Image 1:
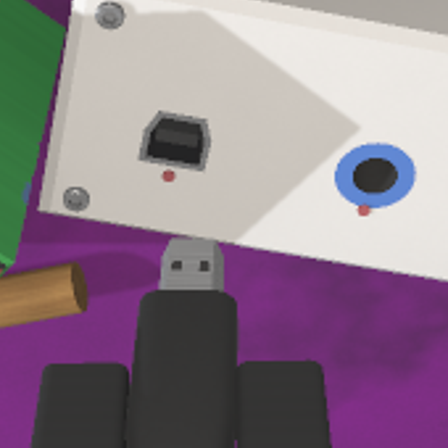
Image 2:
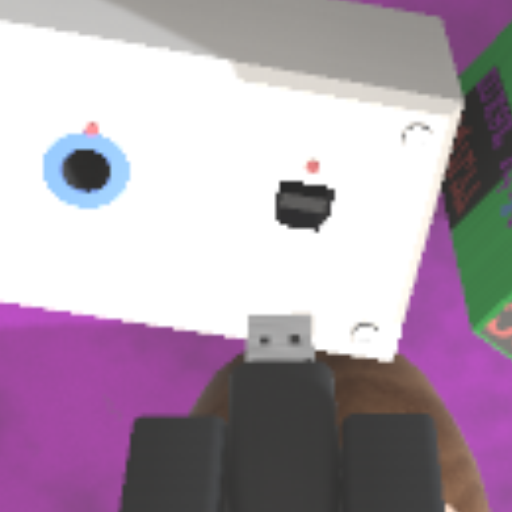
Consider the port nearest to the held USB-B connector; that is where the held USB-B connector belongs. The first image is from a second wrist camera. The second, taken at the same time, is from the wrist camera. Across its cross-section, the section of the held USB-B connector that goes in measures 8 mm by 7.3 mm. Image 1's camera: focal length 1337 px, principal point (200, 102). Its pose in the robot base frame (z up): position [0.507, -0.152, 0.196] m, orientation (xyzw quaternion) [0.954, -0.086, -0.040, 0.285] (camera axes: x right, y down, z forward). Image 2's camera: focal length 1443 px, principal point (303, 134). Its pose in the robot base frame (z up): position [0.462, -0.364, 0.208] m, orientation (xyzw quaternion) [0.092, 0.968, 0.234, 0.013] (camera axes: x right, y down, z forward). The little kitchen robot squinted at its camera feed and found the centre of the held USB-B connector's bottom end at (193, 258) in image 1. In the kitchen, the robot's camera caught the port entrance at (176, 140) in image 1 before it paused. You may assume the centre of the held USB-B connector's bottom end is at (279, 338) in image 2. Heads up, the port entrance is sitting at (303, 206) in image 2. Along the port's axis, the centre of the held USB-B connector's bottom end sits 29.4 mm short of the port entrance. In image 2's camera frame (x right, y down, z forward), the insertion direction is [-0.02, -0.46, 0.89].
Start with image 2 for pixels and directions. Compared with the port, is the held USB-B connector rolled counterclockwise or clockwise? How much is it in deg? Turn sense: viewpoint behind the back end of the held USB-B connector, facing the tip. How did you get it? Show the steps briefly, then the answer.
Across its tip, its midline runs from (247, 339) to (312, 337)
Matched to the port, that would run from (247, 333) to (311, 342)
So it's rolled about 12° counterclockwise
Final answer: counterclockwise, 12 deg

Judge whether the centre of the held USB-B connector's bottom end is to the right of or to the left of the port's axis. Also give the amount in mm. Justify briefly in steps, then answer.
Tip at (279, 338), port at (303, 206)
Gap along the axis ≈ 29.4 mm
Pushed straight in, it lands at (279, 217)
Its miss has a component of 24.4 px left
Scale that way ≈ 7.1 px/mm
Offset = 24.4 / 7.1 = 3.4 mm
Final answer: left, 3.4 mm

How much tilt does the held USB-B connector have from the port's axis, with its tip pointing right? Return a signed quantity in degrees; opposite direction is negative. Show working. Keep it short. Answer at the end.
Tip at (279, 338)
30 mm back along its center line: (284, 503)
If it were straight, that would be at (281, 504)
The difference has a component of 3.8 px right
At about 9.57 px/mm, that's 3.8 / 9.57 = 0.4 mm
Its back end leans asin(0.4 / 30) = 1° that way, so its tip points left
Final answer: -1

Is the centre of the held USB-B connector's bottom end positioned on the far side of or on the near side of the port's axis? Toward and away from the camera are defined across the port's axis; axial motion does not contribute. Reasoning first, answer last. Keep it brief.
Image 2: tip at (279, 338), port at (303, 206)
Image 1: tip at (193, 258), port at (176, 140)
Let g be the gap along the axis, d the offset away from image 2's camera, and s the offset to the right in image 2
s ≈ -3.4 mm
In image 2 it looks 16.1 mm out along the axis: 0.5 g + 0.87 d + 0.01 s = 16.1
In image 1 it looks 15.2 mm out along the axis: 0.58 g - 0.81 d + 0.07 s = 15.2
Solving: g = 29.1 mm, d = 1.8 mm
Final answer: far side

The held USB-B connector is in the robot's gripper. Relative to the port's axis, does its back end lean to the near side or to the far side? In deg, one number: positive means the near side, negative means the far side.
0

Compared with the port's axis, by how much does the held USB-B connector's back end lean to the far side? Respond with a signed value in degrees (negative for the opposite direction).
0
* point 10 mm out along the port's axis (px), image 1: (173, 180)
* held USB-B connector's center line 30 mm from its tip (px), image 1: (181, 433)
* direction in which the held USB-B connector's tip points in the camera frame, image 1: [0.04, -0.55, 0.83]
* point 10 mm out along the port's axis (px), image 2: (304, 243)
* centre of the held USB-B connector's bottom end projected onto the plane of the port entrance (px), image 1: (199, 131)

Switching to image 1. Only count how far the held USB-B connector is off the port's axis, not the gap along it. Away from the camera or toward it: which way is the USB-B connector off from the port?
toward

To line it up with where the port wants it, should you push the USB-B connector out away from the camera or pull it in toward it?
Push out
